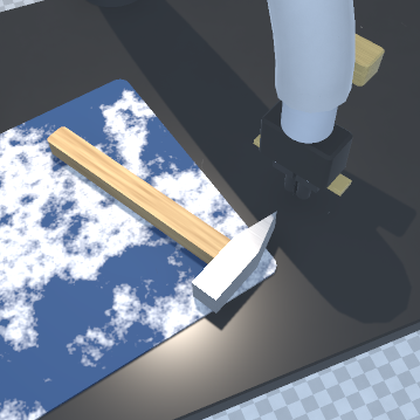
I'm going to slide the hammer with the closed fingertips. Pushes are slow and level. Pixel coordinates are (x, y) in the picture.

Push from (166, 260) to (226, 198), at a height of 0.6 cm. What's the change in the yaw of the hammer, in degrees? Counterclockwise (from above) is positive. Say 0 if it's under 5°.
-61
